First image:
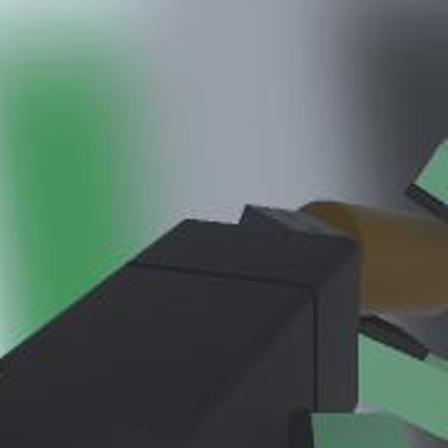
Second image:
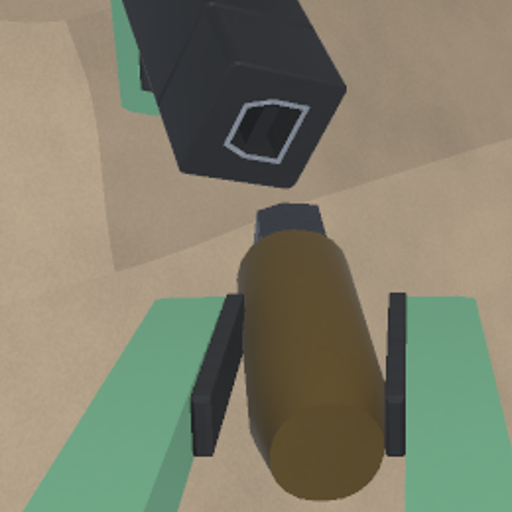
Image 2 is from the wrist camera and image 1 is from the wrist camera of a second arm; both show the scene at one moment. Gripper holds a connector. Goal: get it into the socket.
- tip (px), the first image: (260, 251)
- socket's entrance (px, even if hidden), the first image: (268, 313)
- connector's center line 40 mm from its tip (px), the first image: (429, 265)
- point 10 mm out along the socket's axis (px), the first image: (301, 278)
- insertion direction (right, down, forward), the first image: [-0.35, 0.20, -0.92]
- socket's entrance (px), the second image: (264, 130)
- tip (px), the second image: (284, 232)
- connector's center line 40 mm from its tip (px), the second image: (321, 420)
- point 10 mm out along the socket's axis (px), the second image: (287, 180)
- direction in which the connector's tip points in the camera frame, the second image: [-0.18, -0.24, 0.95]
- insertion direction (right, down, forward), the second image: [-0.37, -0.54, 0.75]
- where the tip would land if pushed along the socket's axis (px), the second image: (255, 164)
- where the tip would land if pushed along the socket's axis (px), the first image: (213, 294)
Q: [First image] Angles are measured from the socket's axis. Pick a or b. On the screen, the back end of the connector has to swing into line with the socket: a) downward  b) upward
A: b
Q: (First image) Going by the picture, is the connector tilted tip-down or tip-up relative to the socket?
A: tip-up
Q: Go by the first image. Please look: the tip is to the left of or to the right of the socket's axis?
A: left
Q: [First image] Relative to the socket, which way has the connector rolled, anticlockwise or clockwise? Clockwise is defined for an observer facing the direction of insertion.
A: anticlockwise
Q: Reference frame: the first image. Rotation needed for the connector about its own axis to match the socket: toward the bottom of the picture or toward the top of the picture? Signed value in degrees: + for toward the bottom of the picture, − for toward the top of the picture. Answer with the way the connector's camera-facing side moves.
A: -16
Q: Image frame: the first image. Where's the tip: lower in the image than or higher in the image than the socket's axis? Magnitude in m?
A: higher, 0.0012 m
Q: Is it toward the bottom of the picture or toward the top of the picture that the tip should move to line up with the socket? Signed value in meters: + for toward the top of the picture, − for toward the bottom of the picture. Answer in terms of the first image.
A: -0.0012
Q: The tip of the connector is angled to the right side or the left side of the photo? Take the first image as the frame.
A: It is angled to the left side.
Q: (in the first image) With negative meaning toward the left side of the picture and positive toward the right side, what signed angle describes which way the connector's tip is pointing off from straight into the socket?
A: -14°
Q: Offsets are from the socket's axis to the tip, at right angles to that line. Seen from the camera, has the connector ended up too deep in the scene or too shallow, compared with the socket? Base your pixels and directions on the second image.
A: Too deep
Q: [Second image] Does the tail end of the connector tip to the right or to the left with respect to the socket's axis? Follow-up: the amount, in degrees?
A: left, 5°
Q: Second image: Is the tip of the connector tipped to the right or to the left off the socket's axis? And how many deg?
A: right, 5°
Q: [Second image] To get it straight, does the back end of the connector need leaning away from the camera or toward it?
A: Away from the camera
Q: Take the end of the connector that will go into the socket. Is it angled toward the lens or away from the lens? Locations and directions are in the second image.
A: Away from the lens
